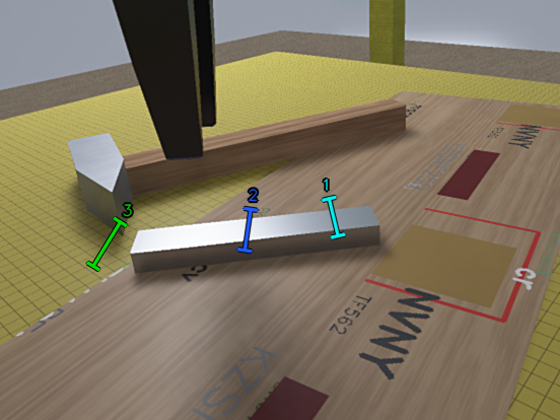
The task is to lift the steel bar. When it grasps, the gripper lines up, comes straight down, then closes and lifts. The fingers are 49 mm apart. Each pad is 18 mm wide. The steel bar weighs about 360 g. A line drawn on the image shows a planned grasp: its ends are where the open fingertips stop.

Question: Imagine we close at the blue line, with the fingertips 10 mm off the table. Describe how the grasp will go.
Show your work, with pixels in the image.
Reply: Open fingertips: (250, 209) and (244, 250)
Way in: clear.
The fingers overlap it by 4 mm from their tips.
Width at the pads: 24 mm
Once gripped, the pads press on it head-on.
Weight: about 360 g
Center of mass: (258, 237), 6 mm horizontally from the middle of where it's gripped
The pads can hold that.
Answer: It's held firmly, and lifts cleanly.
